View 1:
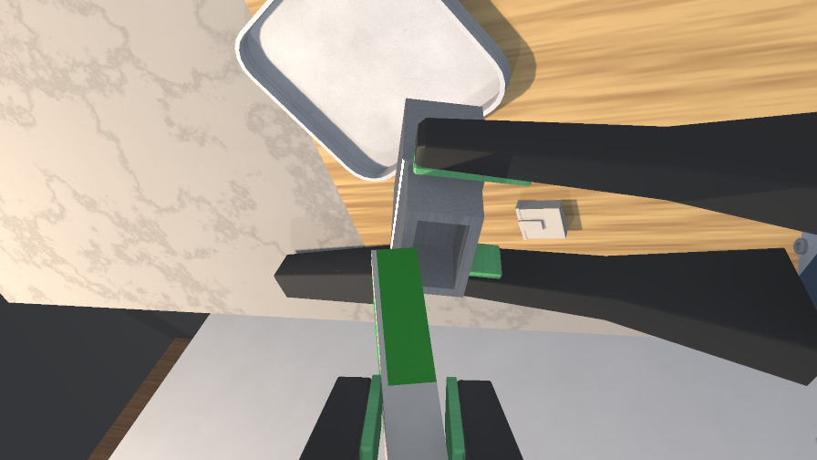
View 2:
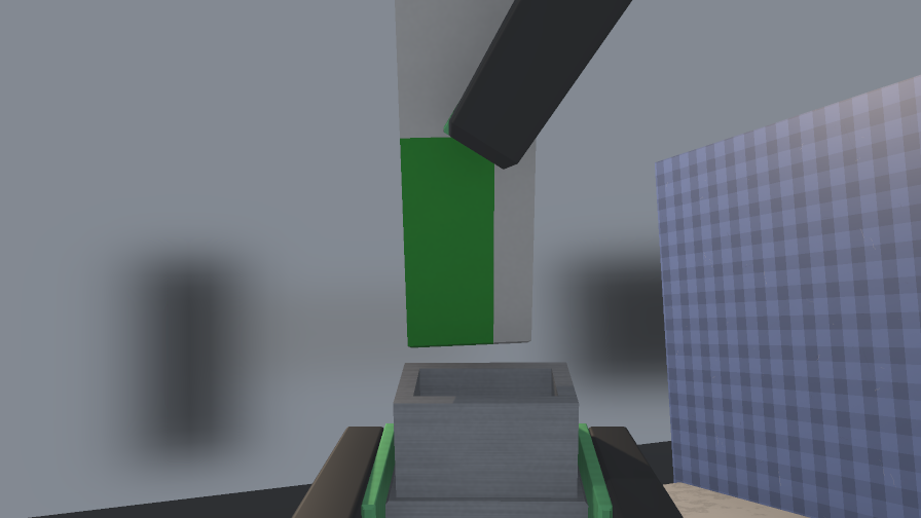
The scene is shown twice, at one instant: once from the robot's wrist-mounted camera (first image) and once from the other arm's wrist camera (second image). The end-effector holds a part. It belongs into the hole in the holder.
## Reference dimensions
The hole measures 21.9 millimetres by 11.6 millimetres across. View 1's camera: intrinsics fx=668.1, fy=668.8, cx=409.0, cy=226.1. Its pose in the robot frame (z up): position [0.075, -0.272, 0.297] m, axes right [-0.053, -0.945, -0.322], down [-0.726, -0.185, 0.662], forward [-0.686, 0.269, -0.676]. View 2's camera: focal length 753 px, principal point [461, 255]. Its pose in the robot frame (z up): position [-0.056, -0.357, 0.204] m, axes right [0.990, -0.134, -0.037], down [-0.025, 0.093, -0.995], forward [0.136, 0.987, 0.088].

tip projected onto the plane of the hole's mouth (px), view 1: [394, 261]
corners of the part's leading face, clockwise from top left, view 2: [410, 325], [518, 320], [526, 342], [411, 347]
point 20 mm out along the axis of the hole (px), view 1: [437, 326]
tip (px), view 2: [467, 333]
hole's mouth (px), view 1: [436, 256]
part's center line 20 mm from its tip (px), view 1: [402, 350]
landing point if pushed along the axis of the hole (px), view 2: [467, 360]
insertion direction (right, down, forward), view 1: [0.02, -0.70, 0.71]
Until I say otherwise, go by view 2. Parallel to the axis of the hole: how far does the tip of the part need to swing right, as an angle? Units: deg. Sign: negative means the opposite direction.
0
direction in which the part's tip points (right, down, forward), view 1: [-0.10, -0.70, 0.70]
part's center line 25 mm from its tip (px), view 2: [466, 190]
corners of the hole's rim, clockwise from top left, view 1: [417, 220], [469, 225], [453, 289], [406, 284]
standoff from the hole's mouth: 4.8 mm
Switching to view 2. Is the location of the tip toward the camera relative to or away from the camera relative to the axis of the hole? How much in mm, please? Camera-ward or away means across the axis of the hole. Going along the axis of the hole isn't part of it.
9.4 mm away
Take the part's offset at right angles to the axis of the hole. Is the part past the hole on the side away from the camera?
Yes
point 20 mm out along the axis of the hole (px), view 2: [484, 258]
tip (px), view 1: [394, 277]
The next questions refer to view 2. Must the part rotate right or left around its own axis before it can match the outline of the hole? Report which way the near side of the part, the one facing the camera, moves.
left
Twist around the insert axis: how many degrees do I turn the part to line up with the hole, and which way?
6°, clockwise
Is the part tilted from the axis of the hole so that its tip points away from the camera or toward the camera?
away
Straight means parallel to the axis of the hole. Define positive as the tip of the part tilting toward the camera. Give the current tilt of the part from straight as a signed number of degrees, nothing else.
-7
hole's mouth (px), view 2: [485, 381]
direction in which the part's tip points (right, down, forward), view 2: [0.01, 0.94, 0.33]
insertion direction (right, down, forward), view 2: [0.01, 0.98, 0.21]
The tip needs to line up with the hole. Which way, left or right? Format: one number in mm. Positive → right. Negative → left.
2.9
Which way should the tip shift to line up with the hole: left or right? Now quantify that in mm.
2.9 mm right
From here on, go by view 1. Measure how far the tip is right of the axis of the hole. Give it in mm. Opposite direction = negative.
-9.7
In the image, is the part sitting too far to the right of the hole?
No
